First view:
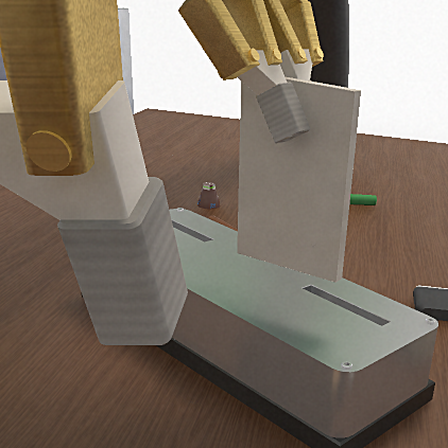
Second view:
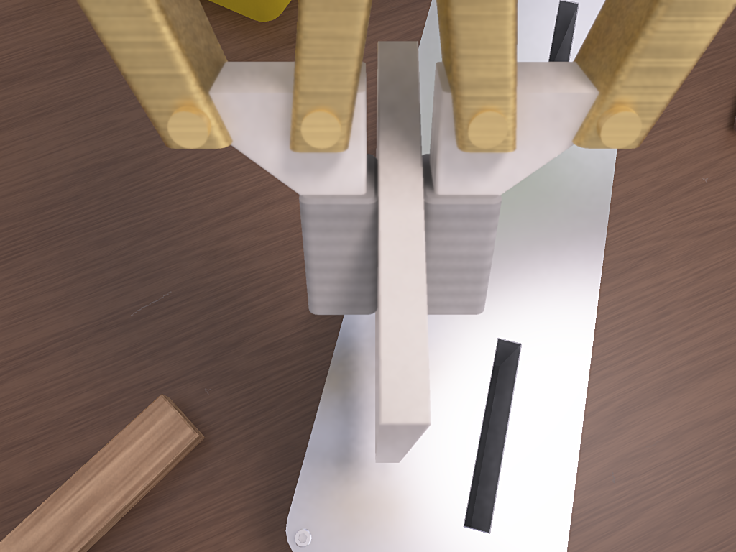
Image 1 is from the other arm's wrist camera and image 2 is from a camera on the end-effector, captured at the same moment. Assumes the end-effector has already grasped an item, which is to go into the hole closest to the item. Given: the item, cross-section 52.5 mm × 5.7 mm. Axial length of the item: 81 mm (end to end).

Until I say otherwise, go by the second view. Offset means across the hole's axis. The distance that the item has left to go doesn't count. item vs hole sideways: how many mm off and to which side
31.3 mm, left
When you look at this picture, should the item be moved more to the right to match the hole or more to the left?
right
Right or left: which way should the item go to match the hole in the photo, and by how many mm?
Right, 31.3 mm
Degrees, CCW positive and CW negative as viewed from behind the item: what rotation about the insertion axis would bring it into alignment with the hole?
-14°
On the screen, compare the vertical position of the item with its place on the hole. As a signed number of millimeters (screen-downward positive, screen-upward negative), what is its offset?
-16.0 mm
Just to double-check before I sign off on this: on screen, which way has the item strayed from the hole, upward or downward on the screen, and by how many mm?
Upward, 16.0 mm
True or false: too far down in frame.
False
